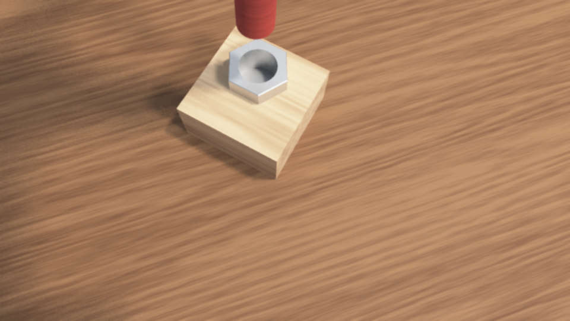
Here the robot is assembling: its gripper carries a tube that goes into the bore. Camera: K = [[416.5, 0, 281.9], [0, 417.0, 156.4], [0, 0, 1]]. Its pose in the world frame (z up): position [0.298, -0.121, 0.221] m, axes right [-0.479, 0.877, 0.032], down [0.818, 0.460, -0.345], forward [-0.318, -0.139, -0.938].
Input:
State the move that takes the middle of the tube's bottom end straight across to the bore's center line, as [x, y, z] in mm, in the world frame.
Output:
[-1.7, -0.7, 0.0]
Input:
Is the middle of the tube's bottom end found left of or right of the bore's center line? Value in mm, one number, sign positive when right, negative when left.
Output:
0
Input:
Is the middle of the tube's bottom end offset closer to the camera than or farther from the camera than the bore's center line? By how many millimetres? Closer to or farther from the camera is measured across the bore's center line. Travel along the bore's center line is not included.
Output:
closer, 2 mm
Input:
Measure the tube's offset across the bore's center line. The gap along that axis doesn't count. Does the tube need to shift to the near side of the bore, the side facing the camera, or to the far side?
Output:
far
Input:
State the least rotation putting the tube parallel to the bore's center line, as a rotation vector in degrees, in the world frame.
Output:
[2, 0, 0]
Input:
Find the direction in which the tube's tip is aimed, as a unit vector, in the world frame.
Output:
[0.00, -0.03, -1.00]
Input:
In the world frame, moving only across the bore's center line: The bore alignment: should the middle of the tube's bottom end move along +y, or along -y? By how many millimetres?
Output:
-y, 1 mm
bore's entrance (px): (258,65)
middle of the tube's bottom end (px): (255,22)
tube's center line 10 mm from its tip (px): (255,6)
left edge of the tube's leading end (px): (235,22)
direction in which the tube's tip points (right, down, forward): [-0.06, 0.33, 0.94]
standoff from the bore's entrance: 36 mm
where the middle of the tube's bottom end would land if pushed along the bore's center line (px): (257,69)
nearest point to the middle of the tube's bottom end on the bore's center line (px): (256,19)
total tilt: 2 degrees
